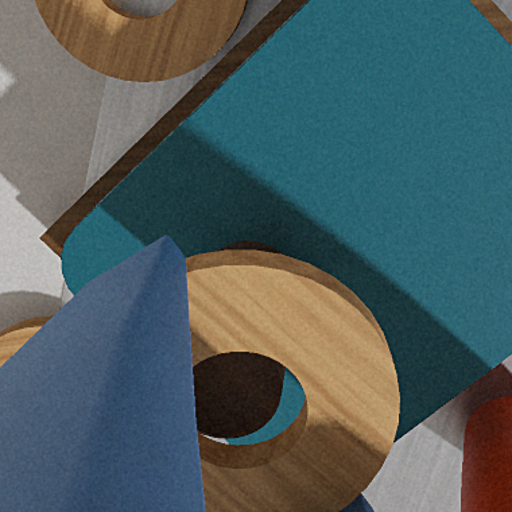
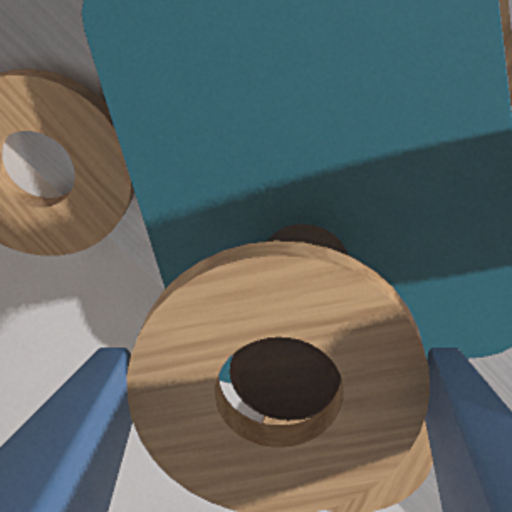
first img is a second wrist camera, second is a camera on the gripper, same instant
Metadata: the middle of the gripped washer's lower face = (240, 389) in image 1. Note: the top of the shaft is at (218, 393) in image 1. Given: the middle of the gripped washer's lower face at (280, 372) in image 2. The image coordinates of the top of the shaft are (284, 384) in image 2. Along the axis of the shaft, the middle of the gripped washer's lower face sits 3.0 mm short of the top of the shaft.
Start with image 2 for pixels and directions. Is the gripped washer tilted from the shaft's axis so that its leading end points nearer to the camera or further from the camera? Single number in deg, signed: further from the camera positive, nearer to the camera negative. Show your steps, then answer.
Leading end at (280, 372)
10 mm back along its center line: (278, 415)
If it were straight, that would be at (272, 419)
The difference has a component of 5.2 px nearer to the camera
At about 5.31 px/mm, that's 5.2 / 5.31 = 1.0 mm
Its rear end leans asin(1.0 / 10) = 6° that way, so its leading end points further from the camera
Final answer: 6
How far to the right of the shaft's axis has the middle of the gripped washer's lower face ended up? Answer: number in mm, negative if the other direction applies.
-1.0
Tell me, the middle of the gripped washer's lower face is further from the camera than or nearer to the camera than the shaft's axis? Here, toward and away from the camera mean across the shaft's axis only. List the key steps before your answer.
Image 2: leading end at (280, 372), shaft at (284, 384)
Image 1: leading end at (240, 389), shaft at (218, 393)
Let g be the gap along the axis, d the offset away from image 2's camera, and s the offset to the right in image 2
s ≈ -1.0 mm
In image 2 it looks -1.6 mm out along the axis: 0.67 g + 0.75 d = -1.6
In image 1 it looks 3.0 mm across the axis (right is positive): -0.77 d + 0.64 s = 3.0
Solving: g = 2.9 mm, d = -4.7 mm
Final answer: Nearer
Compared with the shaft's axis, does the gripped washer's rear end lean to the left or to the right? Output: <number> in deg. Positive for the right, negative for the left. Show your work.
Leading end at (280, 372)
10 mm back along its center line: (278, 415)
If it were straight, that would be at (272, 419)
The difference has a component of 5.4 px to the right
At about 6.79 px/mm, that's 5.4 / 6.79 = 0.8 mm
Its rear end leans asin(0.8 / 10) = 5° that way, so its leading end points to the left
Final answer: 5
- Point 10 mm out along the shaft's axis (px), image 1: (206, 434)
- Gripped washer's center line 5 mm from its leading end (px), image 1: (239, 411)
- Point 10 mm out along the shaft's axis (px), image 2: (276, 430)
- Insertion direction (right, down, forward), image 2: [0.07, -0.35, 0.94]
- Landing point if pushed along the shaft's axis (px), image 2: (282, 360)
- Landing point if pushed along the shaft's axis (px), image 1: (243, 378)
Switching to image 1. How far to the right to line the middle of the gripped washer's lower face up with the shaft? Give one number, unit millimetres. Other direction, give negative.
-3.1
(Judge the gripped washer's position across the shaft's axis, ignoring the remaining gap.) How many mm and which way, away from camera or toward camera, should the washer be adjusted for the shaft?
3.8 mm away from the camera.
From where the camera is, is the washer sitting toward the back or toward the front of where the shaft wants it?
front
